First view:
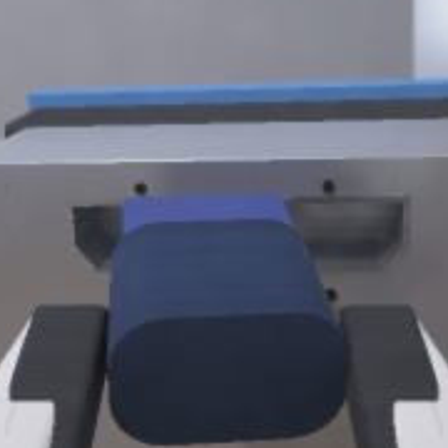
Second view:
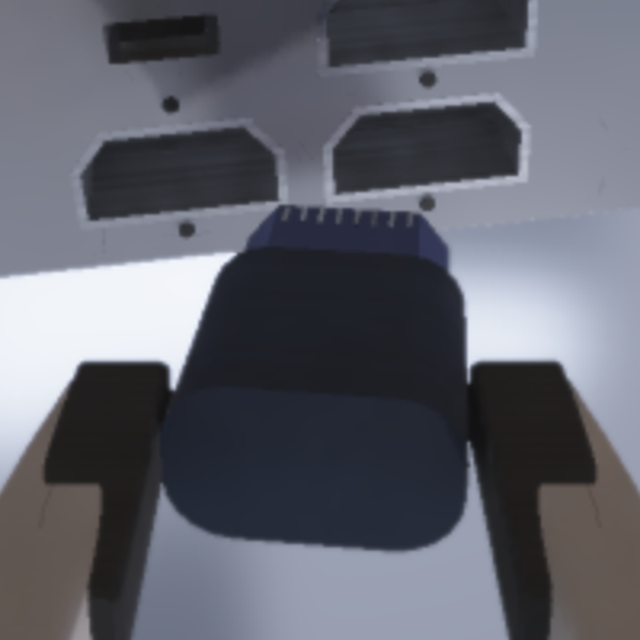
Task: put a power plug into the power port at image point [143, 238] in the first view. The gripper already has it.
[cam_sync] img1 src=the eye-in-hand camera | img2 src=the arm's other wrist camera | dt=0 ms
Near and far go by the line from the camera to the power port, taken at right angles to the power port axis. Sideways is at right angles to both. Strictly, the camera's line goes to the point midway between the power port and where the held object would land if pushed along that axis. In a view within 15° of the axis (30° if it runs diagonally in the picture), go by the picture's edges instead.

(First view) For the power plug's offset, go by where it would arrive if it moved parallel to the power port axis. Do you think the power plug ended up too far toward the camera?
Yes
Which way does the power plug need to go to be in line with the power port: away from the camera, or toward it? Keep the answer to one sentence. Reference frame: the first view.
It needs to go away from the camera.
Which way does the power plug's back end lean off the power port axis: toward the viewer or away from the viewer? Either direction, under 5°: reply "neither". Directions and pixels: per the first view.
neither
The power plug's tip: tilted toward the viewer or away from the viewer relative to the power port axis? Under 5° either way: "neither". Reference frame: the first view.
neither
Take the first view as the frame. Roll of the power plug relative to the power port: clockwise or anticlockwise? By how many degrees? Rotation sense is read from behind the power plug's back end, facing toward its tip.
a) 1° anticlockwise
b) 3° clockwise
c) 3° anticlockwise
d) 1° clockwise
b
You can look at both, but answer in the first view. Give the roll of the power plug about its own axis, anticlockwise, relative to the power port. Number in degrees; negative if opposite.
-3
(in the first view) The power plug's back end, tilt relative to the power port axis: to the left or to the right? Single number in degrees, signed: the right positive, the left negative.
15
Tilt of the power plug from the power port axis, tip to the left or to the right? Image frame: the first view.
left
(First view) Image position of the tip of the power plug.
(201, 228)
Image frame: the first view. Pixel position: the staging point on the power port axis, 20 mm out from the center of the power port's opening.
(114, 281)
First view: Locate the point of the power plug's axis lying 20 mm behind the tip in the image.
(214, 296)
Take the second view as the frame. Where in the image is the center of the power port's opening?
(427, 147)
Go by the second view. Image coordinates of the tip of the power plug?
(348, 249)
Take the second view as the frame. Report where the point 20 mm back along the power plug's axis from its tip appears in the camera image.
(332, 349)
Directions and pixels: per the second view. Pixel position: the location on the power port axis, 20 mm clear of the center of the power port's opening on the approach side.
(464, 247)
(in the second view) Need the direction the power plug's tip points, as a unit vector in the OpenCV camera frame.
[0.10, -0.39, 0.91]
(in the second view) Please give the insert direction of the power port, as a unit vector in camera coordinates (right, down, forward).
[-0.12, -0.52, 0.85]
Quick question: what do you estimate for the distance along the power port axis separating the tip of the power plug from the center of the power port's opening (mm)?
11.6
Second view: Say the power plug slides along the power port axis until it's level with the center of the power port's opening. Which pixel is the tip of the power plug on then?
(335, 191)
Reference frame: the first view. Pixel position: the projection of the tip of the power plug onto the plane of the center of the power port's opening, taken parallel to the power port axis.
(212, 207)
